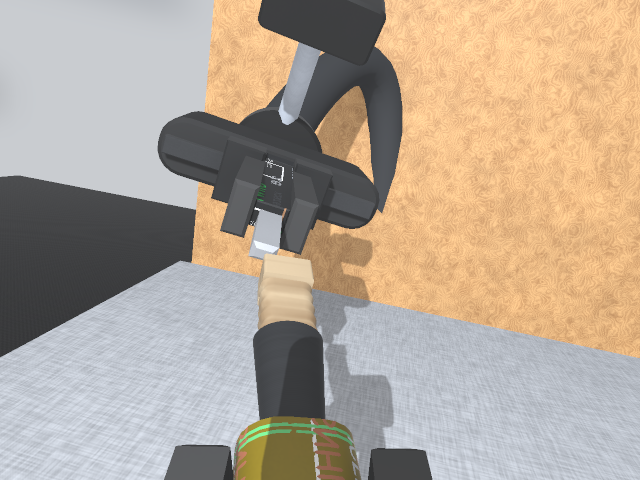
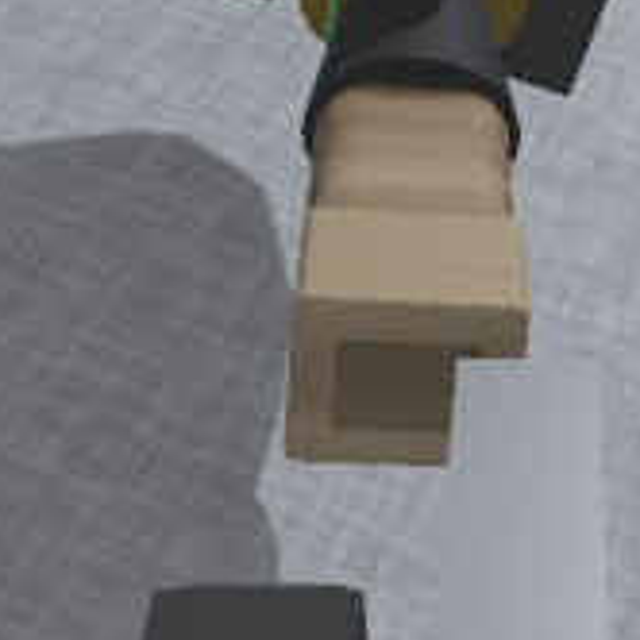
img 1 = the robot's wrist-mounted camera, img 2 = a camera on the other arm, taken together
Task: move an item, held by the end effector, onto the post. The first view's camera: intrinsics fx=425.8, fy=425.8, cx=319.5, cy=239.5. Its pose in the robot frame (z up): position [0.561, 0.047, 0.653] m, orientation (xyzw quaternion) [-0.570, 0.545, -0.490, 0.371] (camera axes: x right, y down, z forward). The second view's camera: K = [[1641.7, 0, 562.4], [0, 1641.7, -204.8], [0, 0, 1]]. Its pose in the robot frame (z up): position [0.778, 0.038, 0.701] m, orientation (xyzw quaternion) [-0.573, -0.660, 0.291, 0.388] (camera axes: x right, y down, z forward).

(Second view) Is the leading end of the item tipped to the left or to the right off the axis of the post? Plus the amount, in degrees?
Right, 4°
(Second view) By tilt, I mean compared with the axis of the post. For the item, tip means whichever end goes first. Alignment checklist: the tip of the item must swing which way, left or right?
left
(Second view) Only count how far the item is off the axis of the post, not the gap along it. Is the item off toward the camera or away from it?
away
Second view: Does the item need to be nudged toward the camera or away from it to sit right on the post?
Toward it
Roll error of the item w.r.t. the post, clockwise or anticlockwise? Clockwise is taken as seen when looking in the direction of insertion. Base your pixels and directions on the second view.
Anticlockwise
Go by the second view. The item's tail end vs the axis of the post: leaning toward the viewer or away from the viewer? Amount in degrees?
Away, 1°
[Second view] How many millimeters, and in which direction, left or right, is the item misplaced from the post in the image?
8.5 mm, left
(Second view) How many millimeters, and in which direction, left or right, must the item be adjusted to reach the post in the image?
8.5 mm, right
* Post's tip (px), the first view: [263, 254]
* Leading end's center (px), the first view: [284, 272]
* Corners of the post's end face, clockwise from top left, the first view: [256, 247], [272, 252], [270, 260], [253, 255]
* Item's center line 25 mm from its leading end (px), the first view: [287, 319]
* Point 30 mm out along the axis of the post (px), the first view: [255, 306]
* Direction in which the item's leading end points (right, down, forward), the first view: [-0.10, -0.50, 0.86]
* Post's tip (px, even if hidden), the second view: [528, 382]
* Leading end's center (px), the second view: [405, 387]
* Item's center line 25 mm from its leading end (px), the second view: [410, 193]
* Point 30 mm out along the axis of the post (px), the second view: [535, 148]
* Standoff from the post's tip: 3.1 mm
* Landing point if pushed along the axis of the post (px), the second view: [401, 418]
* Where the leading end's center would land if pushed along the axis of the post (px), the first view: [284, 268]
